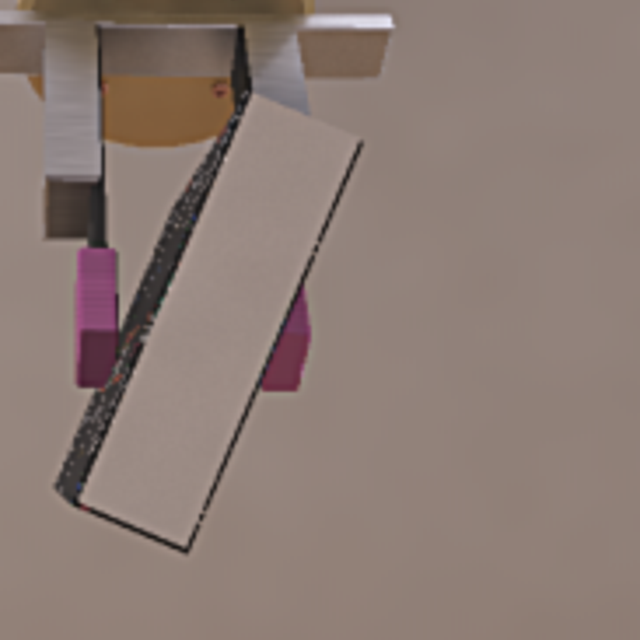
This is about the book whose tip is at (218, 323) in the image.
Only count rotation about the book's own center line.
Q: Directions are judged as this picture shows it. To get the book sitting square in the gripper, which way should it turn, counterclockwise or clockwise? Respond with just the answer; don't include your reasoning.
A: Counterclockwise
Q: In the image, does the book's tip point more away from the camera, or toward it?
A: Toward
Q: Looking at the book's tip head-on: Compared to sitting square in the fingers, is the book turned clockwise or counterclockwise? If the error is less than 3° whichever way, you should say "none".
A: Clockwise
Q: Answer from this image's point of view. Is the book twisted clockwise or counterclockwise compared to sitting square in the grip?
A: Clockwise
